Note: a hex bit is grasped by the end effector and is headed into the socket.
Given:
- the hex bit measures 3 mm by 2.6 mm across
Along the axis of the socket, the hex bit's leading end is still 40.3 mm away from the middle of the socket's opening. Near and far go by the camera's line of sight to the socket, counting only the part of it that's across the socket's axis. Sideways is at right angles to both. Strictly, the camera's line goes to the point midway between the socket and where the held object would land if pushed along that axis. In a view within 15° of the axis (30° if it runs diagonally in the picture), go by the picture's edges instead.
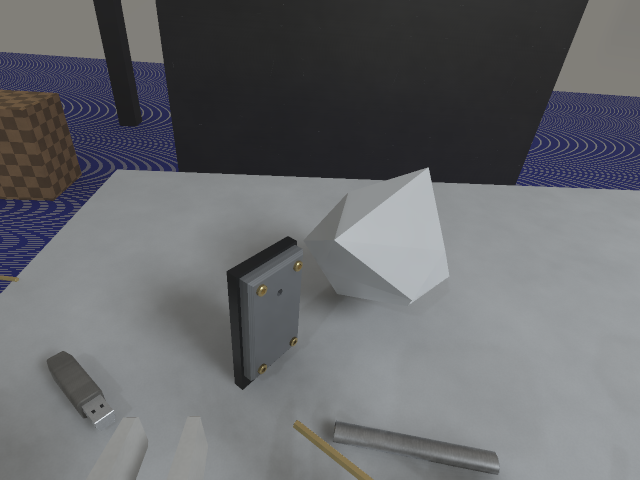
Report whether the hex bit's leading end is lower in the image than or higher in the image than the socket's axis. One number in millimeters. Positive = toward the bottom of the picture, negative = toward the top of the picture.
35.9

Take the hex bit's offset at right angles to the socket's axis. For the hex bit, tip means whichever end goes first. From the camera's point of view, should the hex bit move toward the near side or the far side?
Toward the far side.

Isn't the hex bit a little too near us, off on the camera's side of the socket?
Yes

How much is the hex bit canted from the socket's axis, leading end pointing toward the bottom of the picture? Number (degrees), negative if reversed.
1.1

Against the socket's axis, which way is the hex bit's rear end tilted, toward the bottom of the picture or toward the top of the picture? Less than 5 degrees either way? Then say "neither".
neither

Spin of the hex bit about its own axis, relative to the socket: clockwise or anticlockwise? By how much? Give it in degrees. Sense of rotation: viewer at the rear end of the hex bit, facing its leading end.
Can't tell exactly from this view: probably between 7.0 degrees clockwise and 42.0 degrees anticlockwise. A closer look or another angle would help.

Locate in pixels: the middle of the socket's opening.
(279, 292)

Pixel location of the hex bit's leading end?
(295, 423)

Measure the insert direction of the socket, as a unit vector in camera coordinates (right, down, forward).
[-0.79, -0.39, 0.48]

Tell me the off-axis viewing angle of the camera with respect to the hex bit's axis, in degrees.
70.9 degrees

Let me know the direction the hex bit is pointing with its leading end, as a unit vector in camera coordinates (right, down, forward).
[-0.79, -0.36, 0.49]

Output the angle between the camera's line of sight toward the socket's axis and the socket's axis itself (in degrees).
59.9 degrees

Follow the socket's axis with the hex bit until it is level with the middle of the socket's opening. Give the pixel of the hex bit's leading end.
(217, 359)
